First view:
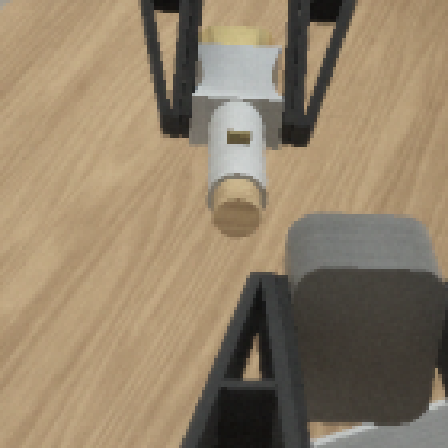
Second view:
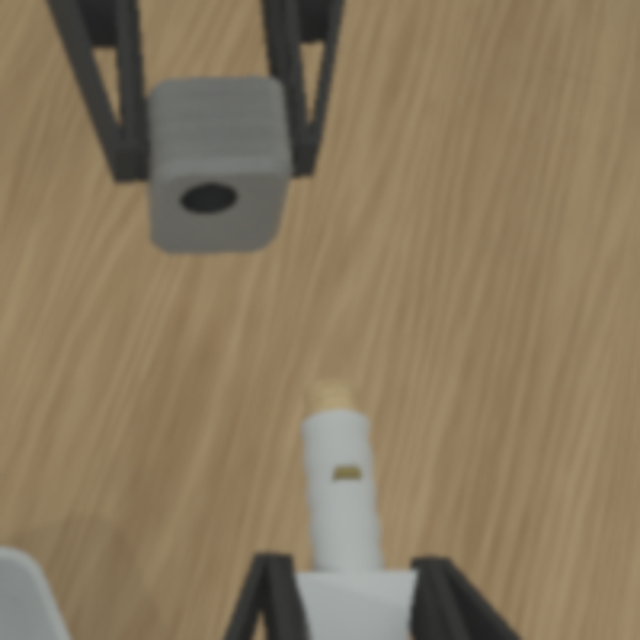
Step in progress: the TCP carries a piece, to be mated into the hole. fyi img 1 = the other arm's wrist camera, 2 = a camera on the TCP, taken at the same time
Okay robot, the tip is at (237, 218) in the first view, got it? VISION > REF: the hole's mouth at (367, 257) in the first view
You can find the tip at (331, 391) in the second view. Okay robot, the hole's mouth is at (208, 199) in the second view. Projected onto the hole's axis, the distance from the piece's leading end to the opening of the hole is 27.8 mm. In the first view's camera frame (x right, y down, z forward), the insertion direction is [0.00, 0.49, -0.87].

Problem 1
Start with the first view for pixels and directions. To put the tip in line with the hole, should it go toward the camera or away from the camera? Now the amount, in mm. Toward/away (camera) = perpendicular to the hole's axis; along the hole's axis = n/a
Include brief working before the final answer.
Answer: The first view: tip at (237, 218), hole at (367, 257)
The second view: tip at (331, 391), hole at (208, 199)
Let g be the gap along the axis, d the offset away from the first view's camera, and s the offset to the right in the first view
s ≈ -19.0 mm
In the first view it looks 11.0 mm out along the axis: 0.55 g - 0.83 d - 0.07 s = 11.0
In the second view it looks 30.2 mm out along the axis: 0.85 g + 0.5 d - 0.18 s = 30.2
Solving: g = 27.6 mm, d = 6.6 mm
Answer: toward, 6.6 mm
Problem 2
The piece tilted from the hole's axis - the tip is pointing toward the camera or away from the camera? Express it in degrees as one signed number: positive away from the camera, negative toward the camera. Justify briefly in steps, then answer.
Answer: Tip at (237, 218)
50 mm back along its center line: (235, 74)
If it were straight, that would be at (225, 88)
The difference has a component of 12.7 px toward the camera
At about 4.62 px/mm, that's 12.7 / 4.62 = 2.7 mm
Its tail end leans asin(2.7 / 50) = 3° that way, so its tip points away from the camera
Answer: +3
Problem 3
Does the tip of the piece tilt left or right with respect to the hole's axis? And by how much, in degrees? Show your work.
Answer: Tip at (237, 218)
50 mm back along its center line: (235, 74)
If it were straight, that would be at (225, 88)
The difference has a component of 12.5 px right
At about 5.11 px/mm, that's 12.5 / 5.11 = 2.4 mm
Its tail end leans asin(2.4 / 50) = 3° that way, so its tip points left
Answer: left, 3 degrees
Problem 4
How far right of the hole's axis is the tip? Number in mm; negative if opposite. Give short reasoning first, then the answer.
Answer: Tip at (237, 218), hole at (367, 257)
Gap along the axis ≈ 27.8 mm
Pushed straight in, it lands at (245, 313)
Its miss has a component of 129.1 px left
Scale that way ≈ 6.79 px/mm
Offset = 129.1 / 6.79 = 19.0 mm
Answer: -19.0
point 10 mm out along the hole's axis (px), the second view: (214, 256)
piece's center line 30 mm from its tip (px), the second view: (349, 577)
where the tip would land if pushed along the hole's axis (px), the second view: (311, 231)
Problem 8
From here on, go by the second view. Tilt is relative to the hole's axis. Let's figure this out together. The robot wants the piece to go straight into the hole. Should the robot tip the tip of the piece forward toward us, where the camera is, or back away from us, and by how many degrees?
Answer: Forward toward us, 4 degrees.
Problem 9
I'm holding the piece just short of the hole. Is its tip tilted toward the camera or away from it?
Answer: Away from the camera.
